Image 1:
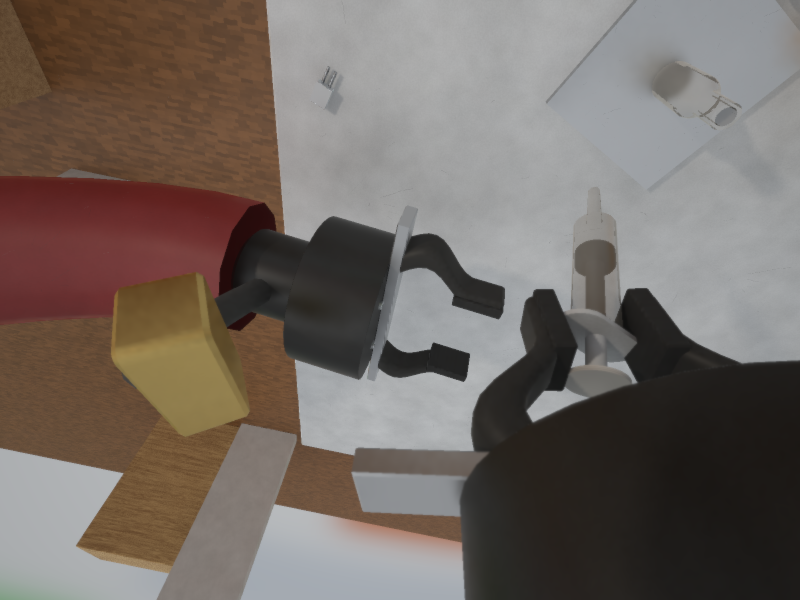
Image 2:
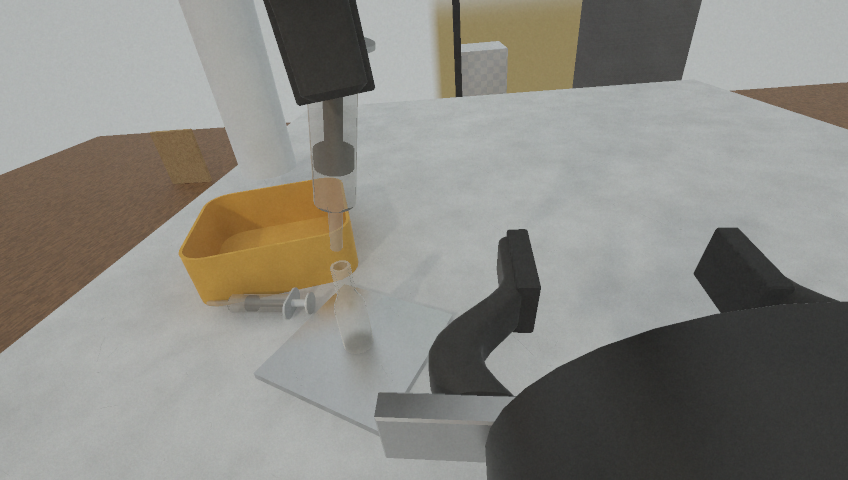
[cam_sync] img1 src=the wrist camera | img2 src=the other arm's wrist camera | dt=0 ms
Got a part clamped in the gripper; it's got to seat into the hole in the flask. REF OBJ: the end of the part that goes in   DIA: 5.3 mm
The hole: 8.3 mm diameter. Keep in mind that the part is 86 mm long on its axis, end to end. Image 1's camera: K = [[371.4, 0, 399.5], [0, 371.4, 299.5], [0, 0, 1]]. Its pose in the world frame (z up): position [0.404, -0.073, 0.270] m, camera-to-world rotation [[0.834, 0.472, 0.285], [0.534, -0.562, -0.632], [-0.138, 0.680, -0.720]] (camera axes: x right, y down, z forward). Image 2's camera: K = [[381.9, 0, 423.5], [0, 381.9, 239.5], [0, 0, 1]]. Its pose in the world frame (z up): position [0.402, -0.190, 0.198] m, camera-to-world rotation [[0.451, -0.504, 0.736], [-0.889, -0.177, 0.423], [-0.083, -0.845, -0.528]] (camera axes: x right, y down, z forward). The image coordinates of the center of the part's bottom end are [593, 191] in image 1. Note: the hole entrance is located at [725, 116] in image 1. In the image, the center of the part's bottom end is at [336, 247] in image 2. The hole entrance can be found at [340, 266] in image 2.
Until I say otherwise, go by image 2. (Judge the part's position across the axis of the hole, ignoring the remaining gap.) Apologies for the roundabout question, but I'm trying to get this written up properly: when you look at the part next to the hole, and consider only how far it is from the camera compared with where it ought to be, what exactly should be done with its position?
Move it farther from the camera
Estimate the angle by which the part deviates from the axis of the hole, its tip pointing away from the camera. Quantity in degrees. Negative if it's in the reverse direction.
11
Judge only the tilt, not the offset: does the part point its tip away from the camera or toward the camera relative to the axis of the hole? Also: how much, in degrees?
away, 11 deg
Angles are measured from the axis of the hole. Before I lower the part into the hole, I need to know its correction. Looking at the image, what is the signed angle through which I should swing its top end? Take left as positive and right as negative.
9°
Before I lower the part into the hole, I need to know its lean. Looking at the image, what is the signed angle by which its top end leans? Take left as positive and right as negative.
-9°
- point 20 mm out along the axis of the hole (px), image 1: [749, 132]
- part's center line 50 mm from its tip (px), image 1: [595, 286]
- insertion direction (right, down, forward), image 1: [0.14, -0.68, 0.72]
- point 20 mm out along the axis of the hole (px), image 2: [333, 237]
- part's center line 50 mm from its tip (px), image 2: [333, 119]
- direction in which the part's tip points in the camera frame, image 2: [-0.13, 0.77, 0.63]
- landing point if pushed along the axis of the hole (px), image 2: [360, 345]
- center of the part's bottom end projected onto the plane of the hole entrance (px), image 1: [569, 142]
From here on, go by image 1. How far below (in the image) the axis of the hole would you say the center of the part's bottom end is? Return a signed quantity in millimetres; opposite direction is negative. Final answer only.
14.8
